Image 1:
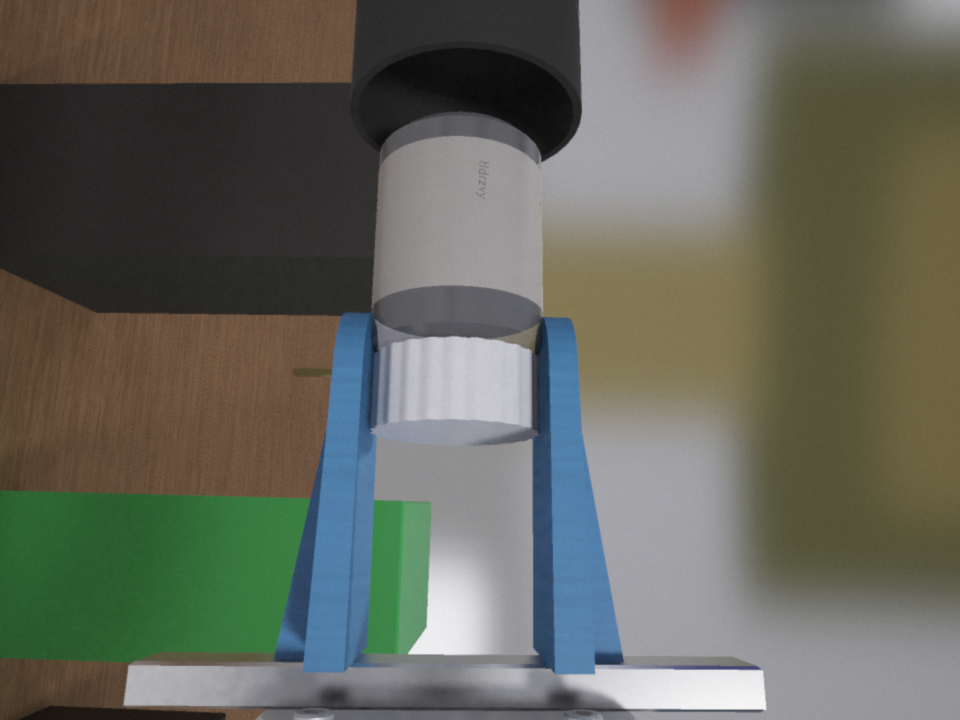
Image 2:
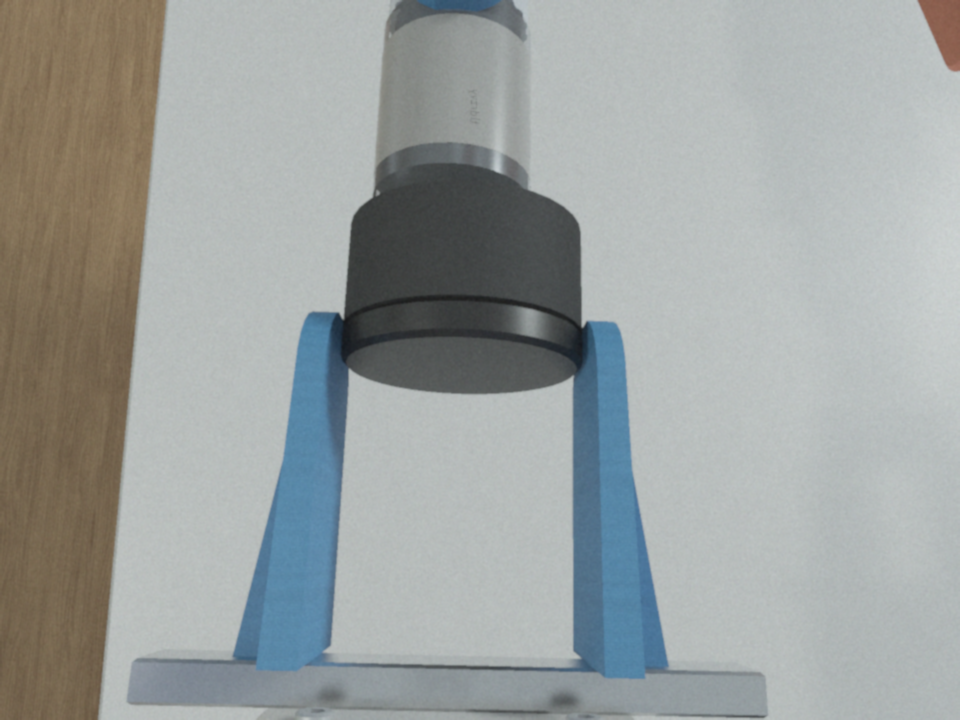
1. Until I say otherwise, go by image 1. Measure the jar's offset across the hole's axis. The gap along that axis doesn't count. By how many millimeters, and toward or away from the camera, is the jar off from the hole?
2.8 mm away from the camera.
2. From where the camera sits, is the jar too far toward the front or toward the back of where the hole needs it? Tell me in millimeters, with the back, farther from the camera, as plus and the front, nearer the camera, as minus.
+2.8 mm
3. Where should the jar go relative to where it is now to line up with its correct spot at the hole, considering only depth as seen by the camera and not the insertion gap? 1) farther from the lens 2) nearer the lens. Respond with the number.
2
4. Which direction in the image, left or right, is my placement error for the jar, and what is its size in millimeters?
Left, 0.8 mm
